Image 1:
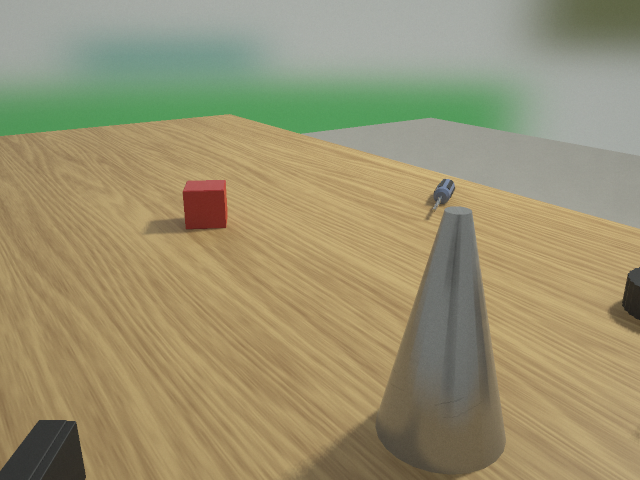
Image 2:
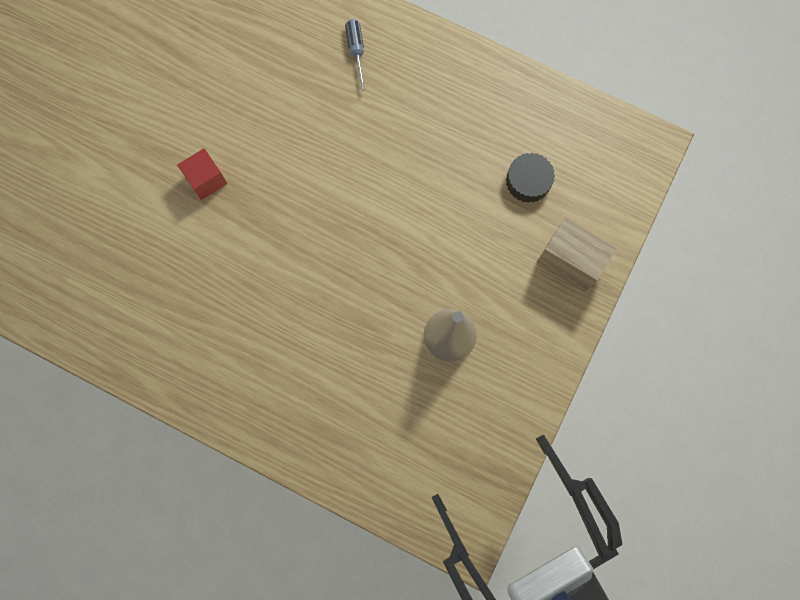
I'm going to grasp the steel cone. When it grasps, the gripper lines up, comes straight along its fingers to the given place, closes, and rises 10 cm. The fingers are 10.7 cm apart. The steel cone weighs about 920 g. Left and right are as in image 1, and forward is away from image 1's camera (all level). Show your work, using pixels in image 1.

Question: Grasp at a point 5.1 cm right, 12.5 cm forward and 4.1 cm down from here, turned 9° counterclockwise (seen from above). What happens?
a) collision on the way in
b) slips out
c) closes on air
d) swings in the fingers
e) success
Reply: Open fingertips: (340, 328) and (591, 309)
Their height above the table: 6.4 cm
Way in: clear.
The fingers overlap it by 0.3 cm from their tips.
They meet a corner or a slope.
That's too steep for friction to hold.
Answer: b
